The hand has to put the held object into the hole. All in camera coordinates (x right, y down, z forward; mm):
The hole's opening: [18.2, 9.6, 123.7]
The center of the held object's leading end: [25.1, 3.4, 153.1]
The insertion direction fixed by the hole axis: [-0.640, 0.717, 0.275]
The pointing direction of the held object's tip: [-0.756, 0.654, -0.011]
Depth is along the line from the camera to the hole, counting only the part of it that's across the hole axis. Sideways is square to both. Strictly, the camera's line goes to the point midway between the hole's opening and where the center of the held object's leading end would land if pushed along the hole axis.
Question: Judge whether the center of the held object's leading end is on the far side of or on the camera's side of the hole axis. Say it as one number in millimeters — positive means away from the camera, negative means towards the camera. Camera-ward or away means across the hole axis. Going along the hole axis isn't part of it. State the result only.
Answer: 30.6
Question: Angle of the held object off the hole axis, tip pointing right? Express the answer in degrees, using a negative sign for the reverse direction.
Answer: -4.9
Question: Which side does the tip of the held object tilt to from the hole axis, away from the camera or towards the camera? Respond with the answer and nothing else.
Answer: Towards
